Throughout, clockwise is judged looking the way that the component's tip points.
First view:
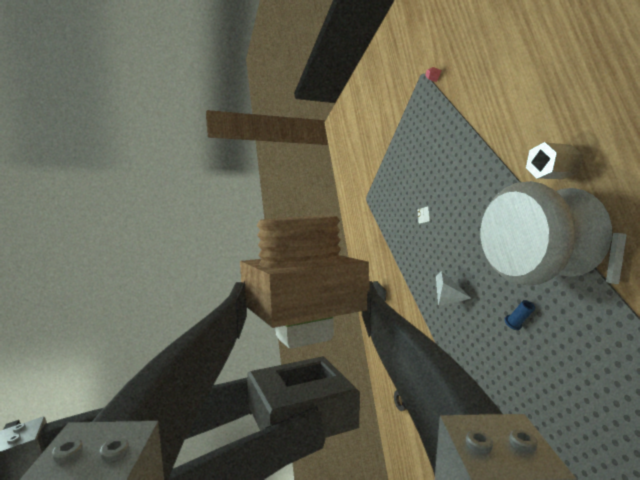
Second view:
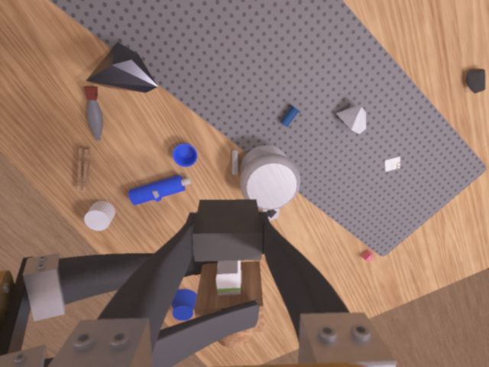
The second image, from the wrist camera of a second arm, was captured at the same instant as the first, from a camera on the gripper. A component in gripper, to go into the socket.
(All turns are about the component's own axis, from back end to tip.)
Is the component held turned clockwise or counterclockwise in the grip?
Counterclockwise
